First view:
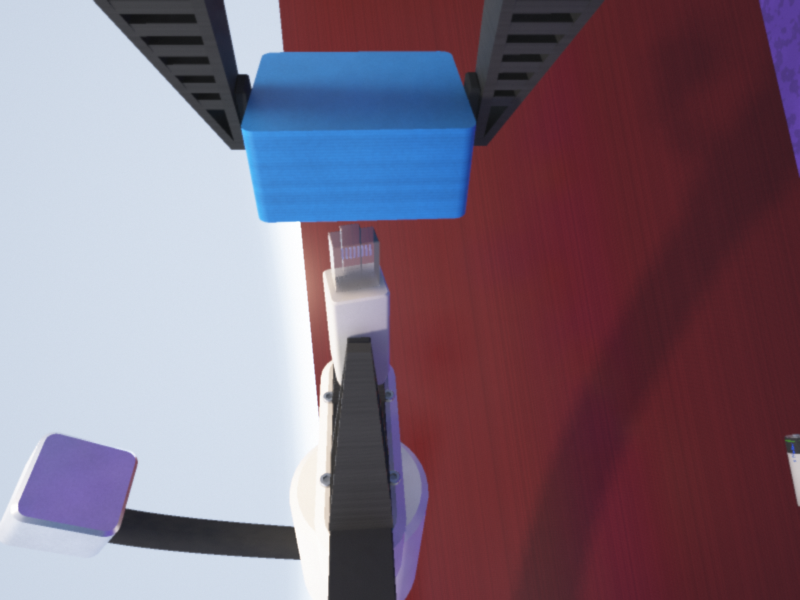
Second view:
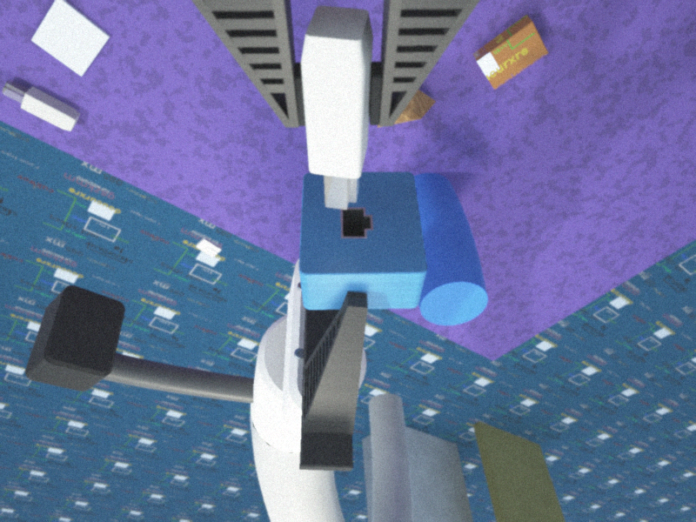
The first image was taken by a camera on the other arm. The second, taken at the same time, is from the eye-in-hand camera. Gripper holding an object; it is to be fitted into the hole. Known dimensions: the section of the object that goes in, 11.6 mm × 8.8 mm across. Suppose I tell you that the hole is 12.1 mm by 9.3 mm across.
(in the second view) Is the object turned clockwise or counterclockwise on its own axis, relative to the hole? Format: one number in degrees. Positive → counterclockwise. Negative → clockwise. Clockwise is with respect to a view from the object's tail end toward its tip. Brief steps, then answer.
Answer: Across its tip, its midline runs from [325, 193] to [353, 197]
Matched to the hole, that would run from [325, 195] to [353, 195]
So it's rolled about 11° clockwise
So: -11
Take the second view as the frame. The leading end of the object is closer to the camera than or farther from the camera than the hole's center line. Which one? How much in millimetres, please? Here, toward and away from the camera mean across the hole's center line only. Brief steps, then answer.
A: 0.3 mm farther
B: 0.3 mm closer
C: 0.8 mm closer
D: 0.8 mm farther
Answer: The second view: tip at [339, 195], hole at [353, 222]
The first view: tip at [353, 236], hole at [354, 178]
Let g be the gap along the axis, d the offset away from the second view's camera, and s the offset to the right in the second view
s ≈ -4.5 mm
In the second view it looks 8.3 mm out along the axis: 0.65 g + 0.76 d + 0.02 s = 8.3
In the first view it looks -0.8 mm across the axis (right is positive): 1.0 d - 0.01 s = -0.8
Solving: g = 13.9 mm, d = -0.8 mm
So: C
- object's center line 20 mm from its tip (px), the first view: [356, 295]
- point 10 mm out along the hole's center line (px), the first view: [355, 213]
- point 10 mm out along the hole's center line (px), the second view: [353, 201]
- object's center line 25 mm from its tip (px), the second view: [338, 129]
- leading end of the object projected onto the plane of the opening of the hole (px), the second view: [339, 224]
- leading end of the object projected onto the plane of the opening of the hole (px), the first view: [351, 188]
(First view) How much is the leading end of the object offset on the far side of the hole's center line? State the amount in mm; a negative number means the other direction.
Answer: -4.5
